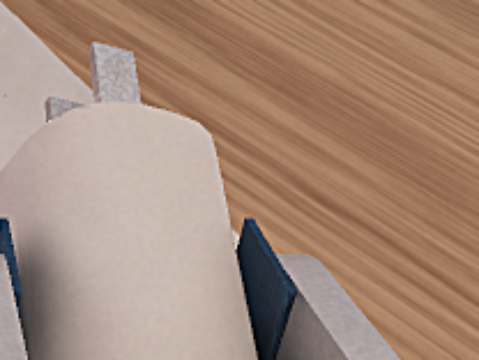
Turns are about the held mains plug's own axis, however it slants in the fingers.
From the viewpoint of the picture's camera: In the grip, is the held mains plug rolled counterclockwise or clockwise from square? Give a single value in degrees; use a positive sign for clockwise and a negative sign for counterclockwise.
19
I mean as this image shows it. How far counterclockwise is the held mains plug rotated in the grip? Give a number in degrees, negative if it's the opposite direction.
-19
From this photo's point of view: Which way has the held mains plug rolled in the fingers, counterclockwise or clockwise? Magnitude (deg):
19° clockwise
